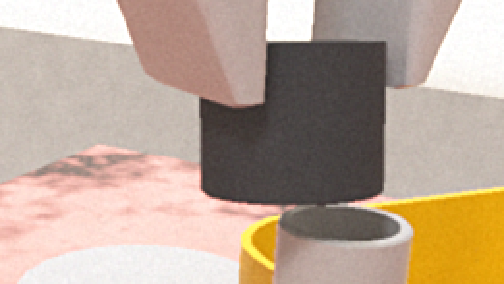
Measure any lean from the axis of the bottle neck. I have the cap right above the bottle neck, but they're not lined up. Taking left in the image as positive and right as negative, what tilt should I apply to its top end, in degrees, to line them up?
-5°

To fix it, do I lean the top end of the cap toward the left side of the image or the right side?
Right side

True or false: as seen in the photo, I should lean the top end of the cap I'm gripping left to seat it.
False

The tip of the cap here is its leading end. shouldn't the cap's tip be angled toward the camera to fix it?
no

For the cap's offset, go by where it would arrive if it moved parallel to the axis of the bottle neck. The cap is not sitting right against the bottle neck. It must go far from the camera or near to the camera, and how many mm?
Far from the camera, by 1.6 mm.

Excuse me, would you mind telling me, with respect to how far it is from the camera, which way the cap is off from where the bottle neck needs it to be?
Too near the camera

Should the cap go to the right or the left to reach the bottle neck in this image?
The right
